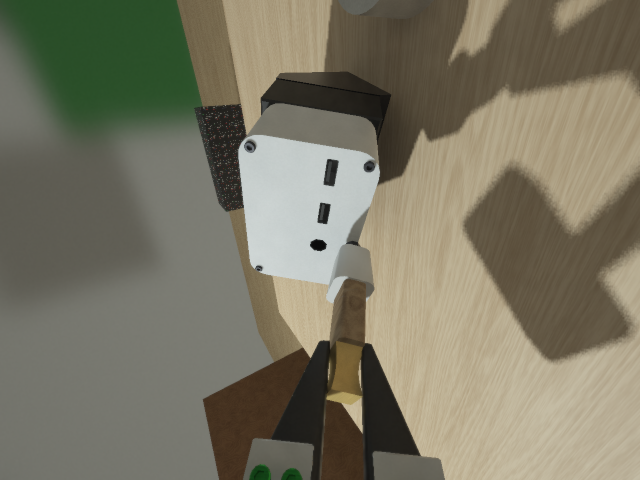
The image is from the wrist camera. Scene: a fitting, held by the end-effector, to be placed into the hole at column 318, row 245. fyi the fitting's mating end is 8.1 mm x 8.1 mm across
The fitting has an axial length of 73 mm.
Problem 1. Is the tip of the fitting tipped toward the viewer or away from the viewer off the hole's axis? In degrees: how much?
0.4° away
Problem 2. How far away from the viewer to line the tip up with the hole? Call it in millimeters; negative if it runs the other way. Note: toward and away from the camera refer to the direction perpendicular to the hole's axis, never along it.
+2.7
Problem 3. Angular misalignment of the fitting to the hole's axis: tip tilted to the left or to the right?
right
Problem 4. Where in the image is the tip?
(352, 246)
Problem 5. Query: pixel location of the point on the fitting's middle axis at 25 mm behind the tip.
(349, 283)
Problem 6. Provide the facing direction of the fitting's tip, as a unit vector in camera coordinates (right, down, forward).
[0.15, -0.71, 0.69]
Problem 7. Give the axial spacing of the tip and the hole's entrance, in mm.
1.0
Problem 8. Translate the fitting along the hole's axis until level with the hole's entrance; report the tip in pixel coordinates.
(352, 245)
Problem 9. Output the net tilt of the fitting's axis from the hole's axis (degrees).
1.7
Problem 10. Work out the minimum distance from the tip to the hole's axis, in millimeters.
18.7
